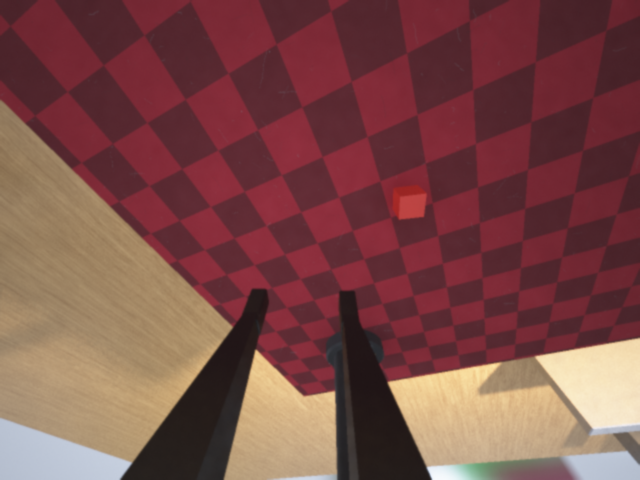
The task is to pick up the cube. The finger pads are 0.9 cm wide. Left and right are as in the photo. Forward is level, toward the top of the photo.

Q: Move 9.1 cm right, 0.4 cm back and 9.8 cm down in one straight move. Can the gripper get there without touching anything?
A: Yes

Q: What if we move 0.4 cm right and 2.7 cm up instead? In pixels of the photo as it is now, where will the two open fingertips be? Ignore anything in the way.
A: (263, 342) and (349, 344)

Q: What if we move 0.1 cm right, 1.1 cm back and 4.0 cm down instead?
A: (284, 264) and (336, 265)
